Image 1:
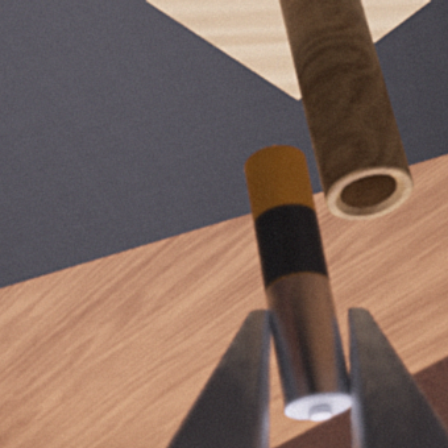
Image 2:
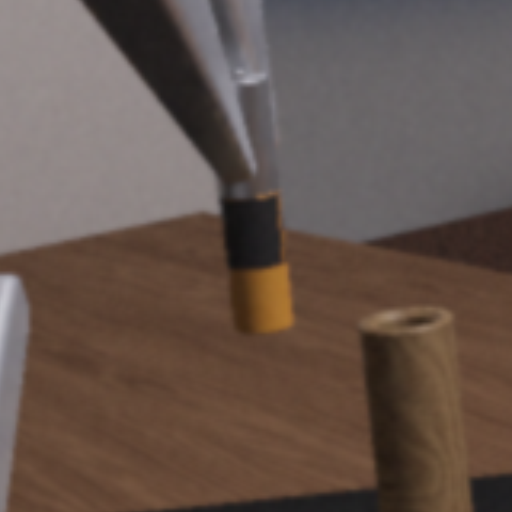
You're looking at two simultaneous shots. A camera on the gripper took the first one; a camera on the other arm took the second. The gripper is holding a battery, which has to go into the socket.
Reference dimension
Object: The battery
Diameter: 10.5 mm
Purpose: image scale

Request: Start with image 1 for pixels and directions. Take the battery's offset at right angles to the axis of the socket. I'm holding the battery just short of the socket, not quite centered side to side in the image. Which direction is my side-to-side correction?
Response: Rightward.
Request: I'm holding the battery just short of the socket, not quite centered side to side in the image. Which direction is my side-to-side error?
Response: Leftward.
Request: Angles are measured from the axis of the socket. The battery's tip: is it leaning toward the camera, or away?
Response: toward
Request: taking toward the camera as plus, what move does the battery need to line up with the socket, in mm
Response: -24 mm
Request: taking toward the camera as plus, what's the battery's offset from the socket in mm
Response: +24 mm
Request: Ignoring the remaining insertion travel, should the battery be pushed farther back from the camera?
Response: Yes.
